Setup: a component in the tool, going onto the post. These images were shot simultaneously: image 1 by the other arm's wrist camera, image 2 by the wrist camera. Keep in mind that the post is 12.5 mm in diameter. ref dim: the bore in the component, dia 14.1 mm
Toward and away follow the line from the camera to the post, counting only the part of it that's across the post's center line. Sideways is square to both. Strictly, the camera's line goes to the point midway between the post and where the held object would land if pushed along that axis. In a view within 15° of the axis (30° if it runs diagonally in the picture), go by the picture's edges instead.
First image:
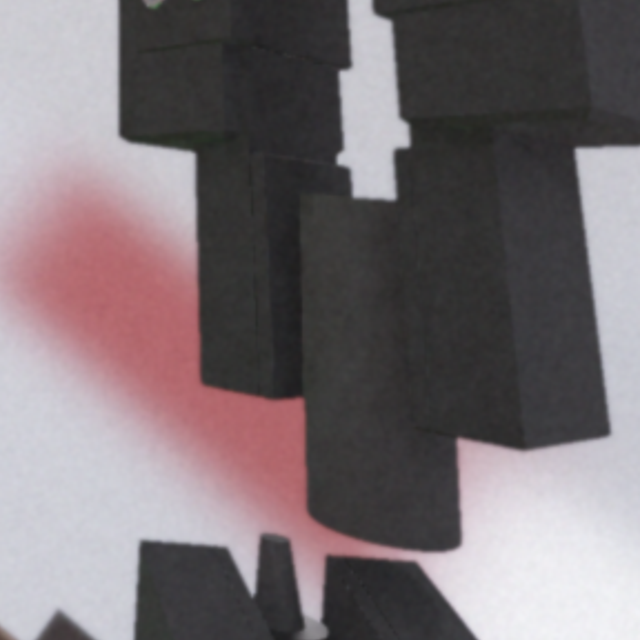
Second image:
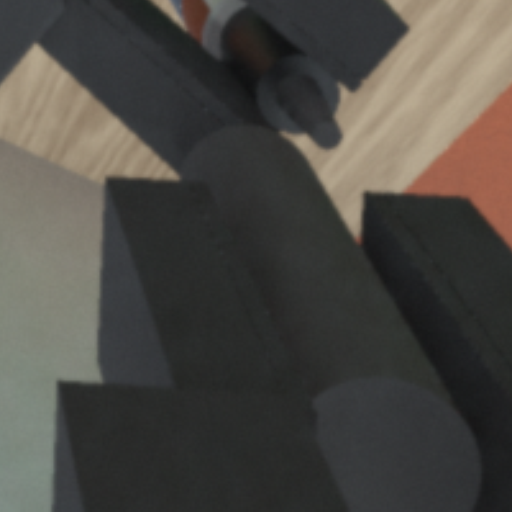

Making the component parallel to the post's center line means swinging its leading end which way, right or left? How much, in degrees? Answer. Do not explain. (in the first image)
2 degrees right
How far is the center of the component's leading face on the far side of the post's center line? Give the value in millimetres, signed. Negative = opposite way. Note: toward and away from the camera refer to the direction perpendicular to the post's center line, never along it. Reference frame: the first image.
-1.2
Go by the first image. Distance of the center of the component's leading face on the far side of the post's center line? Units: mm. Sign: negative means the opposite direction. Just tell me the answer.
-1.2
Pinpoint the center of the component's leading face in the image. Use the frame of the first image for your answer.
[381, 527]
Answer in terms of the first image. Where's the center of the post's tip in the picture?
[274, 537]
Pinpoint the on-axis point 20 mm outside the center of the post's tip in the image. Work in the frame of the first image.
[267, 371]
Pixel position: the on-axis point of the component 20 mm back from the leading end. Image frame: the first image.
[375, 355]
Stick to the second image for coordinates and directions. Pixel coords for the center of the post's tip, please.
[327, 135]
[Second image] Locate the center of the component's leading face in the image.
[246, 188]
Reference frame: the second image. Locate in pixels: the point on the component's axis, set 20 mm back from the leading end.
[303, 306]
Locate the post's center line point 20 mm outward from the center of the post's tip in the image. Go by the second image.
[403, 242]
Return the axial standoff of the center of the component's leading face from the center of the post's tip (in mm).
3.5
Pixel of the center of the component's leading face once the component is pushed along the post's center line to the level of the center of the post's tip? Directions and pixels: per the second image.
[237, 171]
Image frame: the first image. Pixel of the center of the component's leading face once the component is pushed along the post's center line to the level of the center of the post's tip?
[384, 559]
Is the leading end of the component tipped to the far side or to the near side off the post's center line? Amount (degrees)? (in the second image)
1 degree to the far side
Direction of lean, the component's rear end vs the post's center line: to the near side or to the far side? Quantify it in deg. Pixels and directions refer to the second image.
1 degree to the near side
